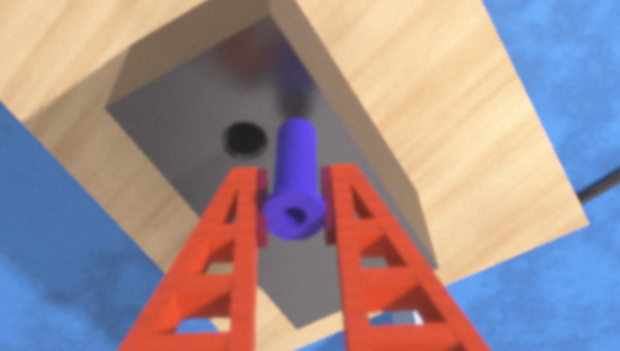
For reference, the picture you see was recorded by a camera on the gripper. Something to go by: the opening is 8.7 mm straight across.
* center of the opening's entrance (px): [244, 141]
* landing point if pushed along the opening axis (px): [295, 120]
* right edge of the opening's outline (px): [263, 141]
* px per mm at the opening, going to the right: 4.5
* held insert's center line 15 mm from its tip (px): [295, 177]

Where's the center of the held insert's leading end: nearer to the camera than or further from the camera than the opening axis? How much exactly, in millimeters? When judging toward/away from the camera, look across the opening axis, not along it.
5.8 mm nearer

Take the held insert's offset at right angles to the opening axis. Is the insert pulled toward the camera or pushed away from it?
pulled
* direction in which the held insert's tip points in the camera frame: [0.01, -0.51, 0.86]
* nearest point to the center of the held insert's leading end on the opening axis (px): [243, 156]
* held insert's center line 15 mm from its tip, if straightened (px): [298, 176]
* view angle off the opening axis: 34°
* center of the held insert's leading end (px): [296, 135]

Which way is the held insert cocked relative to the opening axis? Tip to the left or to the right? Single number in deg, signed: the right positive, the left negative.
2

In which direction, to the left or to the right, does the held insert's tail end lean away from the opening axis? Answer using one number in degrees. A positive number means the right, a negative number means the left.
-2

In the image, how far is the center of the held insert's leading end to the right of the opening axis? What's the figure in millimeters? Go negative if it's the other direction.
11.4
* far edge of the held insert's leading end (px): [295, 151]
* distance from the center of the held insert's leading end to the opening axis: 12.7 mm
